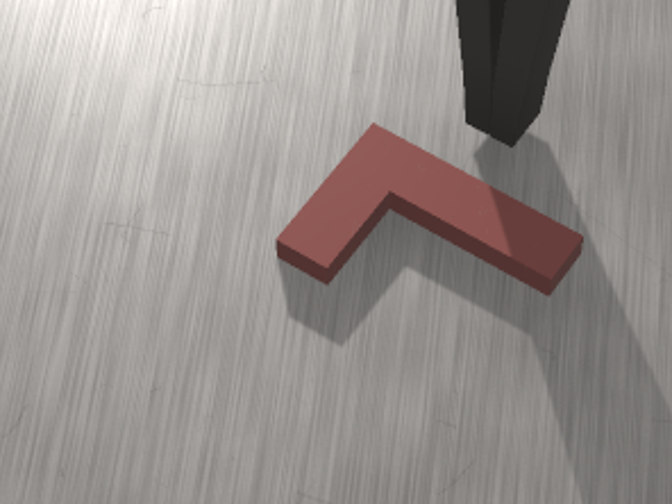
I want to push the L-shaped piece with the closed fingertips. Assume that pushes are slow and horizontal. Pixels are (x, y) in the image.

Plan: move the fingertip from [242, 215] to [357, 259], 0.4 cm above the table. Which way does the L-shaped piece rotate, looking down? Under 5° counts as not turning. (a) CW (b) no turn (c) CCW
c
